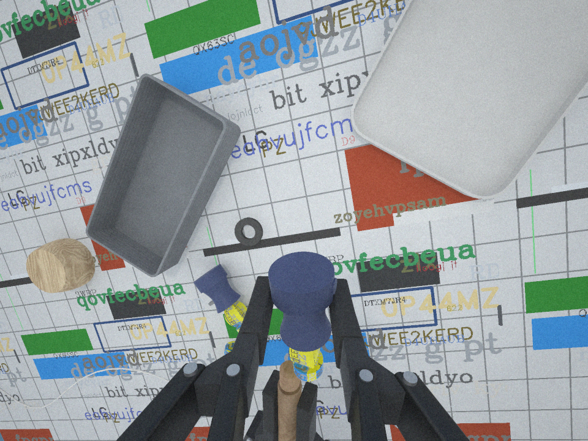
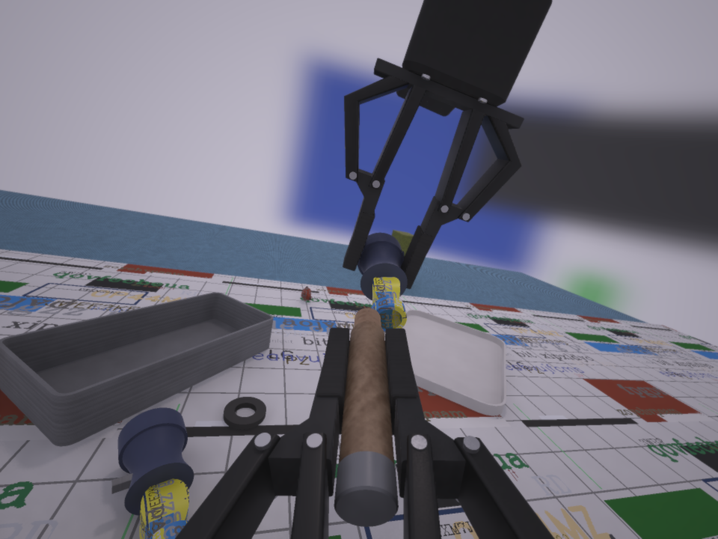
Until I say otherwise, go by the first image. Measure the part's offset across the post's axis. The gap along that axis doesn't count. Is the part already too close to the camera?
Yes
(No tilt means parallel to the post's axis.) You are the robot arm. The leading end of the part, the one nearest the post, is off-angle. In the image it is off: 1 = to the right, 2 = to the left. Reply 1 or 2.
1
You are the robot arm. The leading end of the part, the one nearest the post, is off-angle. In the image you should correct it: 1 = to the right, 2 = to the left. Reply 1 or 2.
2
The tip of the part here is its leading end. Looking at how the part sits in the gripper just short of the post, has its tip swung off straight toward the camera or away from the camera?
Its tip has swung 6° away from the camera.
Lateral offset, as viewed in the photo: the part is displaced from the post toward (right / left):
Right
